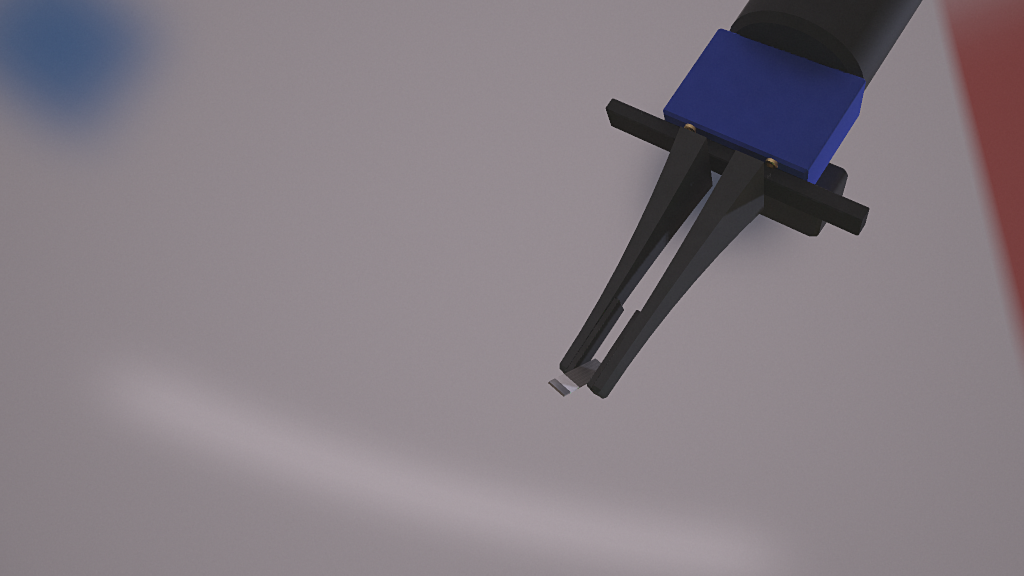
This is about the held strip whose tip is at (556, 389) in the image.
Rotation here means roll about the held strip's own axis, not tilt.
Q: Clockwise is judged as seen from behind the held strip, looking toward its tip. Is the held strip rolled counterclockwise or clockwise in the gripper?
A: Counterclockwise
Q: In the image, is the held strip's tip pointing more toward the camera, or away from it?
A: Toward
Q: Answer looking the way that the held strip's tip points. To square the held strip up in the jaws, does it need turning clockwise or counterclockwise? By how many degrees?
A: 9° clockwise
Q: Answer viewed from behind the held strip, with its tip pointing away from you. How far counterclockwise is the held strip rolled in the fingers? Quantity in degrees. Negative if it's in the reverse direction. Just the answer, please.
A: 9
